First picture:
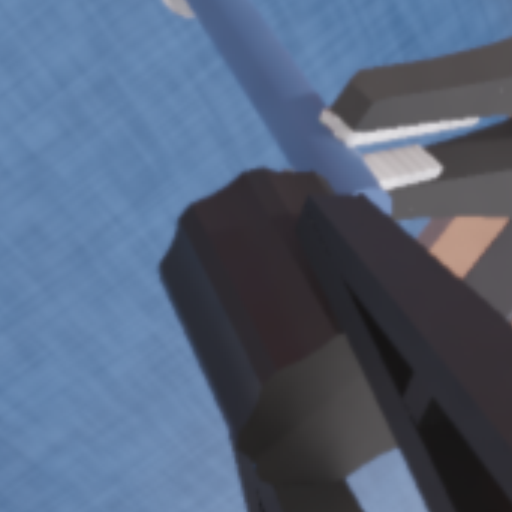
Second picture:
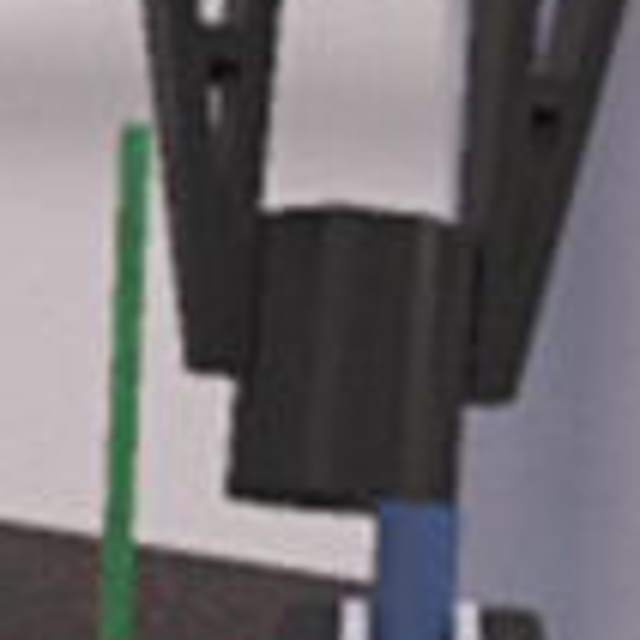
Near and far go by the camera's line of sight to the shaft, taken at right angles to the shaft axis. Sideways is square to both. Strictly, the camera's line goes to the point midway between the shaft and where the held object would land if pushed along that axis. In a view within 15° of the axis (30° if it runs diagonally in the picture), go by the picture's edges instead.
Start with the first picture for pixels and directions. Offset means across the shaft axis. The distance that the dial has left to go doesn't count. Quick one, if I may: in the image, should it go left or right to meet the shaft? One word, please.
right

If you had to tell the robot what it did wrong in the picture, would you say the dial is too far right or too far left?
I'd say it's too far left.

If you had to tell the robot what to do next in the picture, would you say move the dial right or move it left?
I'd say move it right.
